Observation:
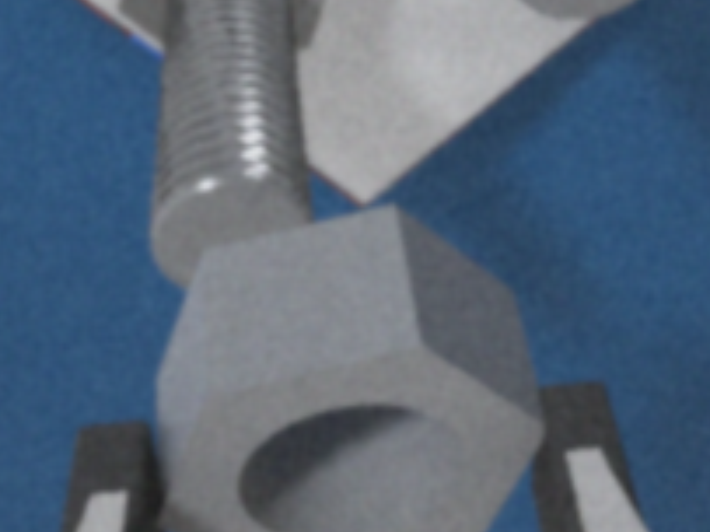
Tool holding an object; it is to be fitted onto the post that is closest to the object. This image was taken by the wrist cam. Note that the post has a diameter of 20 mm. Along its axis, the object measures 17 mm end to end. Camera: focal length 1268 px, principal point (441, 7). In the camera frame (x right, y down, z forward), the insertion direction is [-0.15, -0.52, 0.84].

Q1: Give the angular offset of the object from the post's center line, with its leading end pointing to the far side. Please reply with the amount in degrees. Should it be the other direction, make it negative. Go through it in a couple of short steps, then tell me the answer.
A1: Leading end at (335, 330)
10 mm back along its center line: (345, 412)
If it were straight, that would be at (343, 407)
The difference has a component of 5.8 px to the far side
At about 7.19 px/mm, that's 5.8 / 7.19 = 0.8 mm
Its tail end leans asin(0.8 / 10) = 5° that way, so its leading end points to the near side
So: -5
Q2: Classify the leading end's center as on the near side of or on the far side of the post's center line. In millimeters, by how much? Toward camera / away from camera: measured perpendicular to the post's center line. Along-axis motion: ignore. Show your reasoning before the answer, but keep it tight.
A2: Leading end at (335, 330), post at (233, 243)
Gap along the axis ≈ 23.6 mm
Pushed straight on, it lands at (319, 183)
Its miss has a component of 51.9 px to the near side
Scale that way ≈ 6.48 px/mm
Offset = 51.9 / 6.48 = 8.0 mm
So: Near side, 8.0 mm
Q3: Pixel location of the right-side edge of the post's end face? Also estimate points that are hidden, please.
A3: (308, 236)
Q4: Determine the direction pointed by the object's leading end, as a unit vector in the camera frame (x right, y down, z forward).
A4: [-0.16, -0.58, 0.79]
